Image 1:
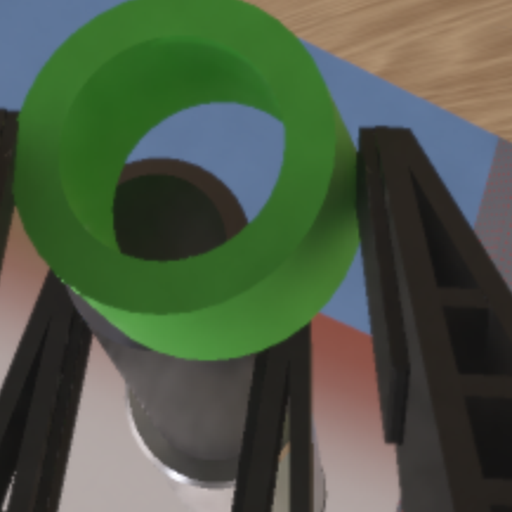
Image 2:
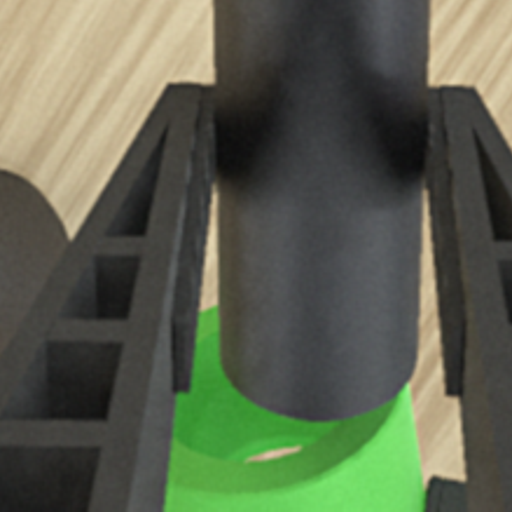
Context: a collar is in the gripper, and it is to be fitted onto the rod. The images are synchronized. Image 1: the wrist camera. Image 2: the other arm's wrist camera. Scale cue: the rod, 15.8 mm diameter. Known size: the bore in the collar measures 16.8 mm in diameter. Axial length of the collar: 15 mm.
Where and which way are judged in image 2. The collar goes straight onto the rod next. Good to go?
No. Swing the collar's rear end 8° left, pivoting on its leading end. Shift the collar 5 mm right and 3 mm towards the camera. Then guide it straight on.
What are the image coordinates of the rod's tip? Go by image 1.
(154, 245)
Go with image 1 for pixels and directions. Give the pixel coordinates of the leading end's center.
(214, 204)
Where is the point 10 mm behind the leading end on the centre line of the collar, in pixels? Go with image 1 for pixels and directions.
(184, 164)
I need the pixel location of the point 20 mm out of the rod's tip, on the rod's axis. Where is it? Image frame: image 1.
(123, 173)
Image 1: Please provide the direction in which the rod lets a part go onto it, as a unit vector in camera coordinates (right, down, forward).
[0.10, 0.47, 0.88]
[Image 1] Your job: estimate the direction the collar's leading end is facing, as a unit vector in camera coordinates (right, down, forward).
[0.24, 0.48, 0.84]
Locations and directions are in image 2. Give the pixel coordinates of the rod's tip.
(318, 369)
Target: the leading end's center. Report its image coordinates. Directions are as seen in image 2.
(260, 385)
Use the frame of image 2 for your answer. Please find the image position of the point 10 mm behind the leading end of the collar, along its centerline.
(278, 479)
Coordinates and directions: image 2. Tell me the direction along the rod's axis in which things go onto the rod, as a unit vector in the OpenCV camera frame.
[0.01, -0.93, -0.38]
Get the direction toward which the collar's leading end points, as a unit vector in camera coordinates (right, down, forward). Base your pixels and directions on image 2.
[-0.14, -0.92, -0.37]
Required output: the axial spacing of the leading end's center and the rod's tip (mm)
4 mm
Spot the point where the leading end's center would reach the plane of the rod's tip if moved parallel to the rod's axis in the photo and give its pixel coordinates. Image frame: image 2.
(260, 343)
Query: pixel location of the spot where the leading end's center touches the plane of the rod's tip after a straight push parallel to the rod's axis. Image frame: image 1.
(218, 218)
